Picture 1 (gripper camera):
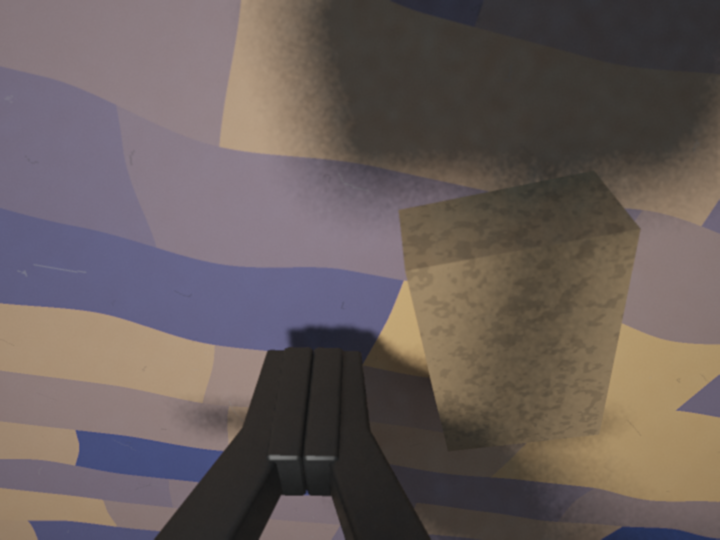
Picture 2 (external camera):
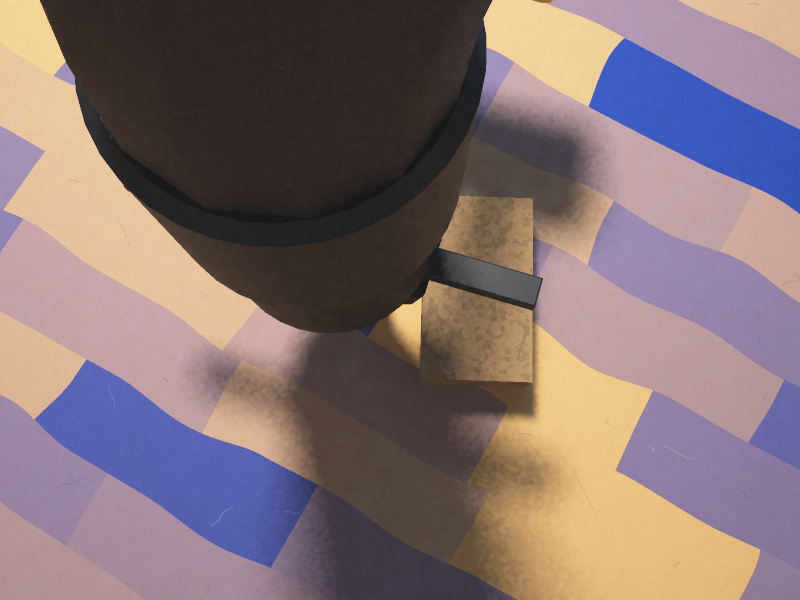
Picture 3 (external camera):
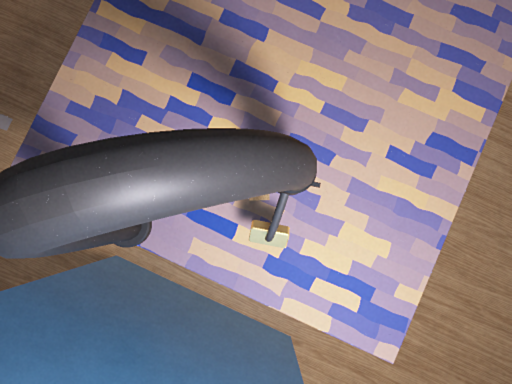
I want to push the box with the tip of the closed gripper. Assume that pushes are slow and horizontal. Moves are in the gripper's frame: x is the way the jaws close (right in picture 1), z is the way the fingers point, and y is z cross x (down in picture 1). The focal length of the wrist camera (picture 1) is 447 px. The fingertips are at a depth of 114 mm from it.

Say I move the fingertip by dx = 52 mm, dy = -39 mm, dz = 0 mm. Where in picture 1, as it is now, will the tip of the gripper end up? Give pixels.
(566, 253)

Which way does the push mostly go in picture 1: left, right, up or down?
right

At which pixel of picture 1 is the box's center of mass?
(509, 333)

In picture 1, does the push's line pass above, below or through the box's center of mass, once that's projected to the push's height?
Above it

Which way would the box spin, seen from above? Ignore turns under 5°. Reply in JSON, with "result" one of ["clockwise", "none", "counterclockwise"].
{"result": "clockwise"}

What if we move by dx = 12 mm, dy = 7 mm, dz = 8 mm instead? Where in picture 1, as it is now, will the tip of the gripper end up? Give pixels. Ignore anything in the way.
(362, 361)

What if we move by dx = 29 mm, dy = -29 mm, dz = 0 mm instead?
(444, 288)
